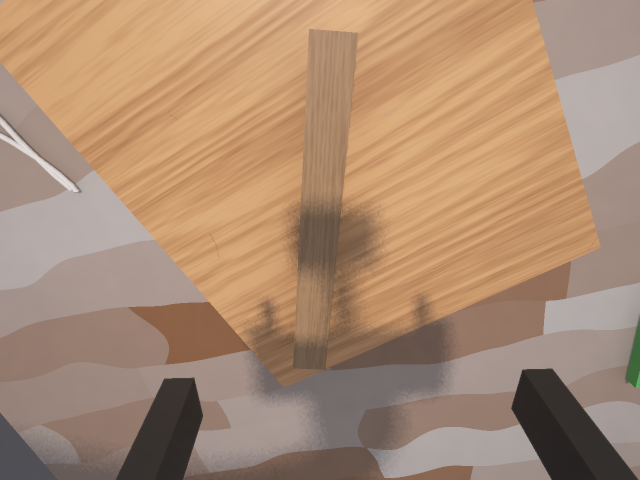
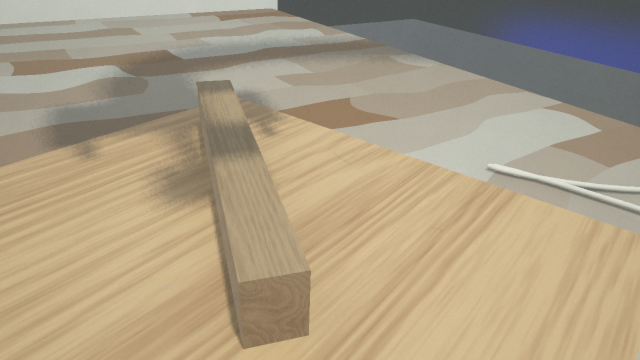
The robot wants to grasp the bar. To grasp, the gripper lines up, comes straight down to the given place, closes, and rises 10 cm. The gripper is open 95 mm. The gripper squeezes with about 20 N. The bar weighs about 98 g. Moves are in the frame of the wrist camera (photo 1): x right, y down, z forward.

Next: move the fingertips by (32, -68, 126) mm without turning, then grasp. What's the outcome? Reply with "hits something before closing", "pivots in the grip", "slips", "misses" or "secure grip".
hits something before closing

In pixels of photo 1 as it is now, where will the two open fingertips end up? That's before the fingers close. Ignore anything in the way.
(312, 206) and (460, 202)
